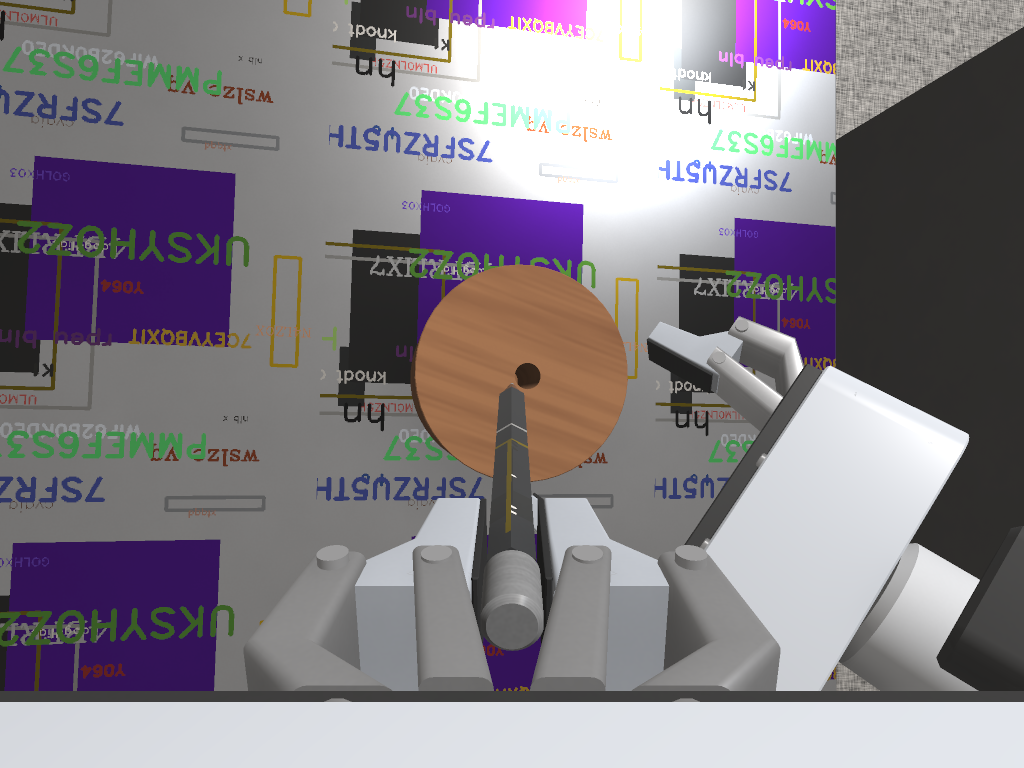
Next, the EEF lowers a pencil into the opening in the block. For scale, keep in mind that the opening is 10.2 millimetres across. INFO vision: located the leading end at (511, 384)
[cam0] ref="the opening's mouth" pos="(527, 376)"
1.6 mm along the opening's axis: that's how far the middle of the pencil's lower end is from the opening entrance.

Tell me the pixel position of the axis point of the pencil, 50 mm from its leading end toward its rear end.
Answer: (511, 423)
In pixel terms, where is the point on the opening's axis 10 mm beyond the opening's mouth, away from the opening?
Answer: (533, 374)
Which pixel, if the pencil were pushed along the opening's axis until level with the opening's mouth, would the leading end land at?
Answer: (511, 384)
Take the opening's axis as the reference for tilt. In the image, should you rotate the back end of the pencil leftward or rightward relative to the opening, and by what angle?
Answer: Rightward, 11°
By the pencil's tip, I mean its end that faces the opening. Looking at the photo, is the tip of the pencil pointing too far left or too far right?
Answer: It's pointing too far right.
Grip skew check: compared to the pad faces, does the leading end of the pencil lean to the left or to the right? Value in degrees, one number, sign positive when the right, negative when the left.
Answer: 0
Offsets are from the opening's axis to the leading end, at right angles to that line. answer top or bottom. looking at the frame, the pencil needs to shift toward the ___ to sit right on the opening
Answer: top
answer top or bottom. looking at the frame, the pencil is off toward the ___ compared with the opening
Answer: bottom
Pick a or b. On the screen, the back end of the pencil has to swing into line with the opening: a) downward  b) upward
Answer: b
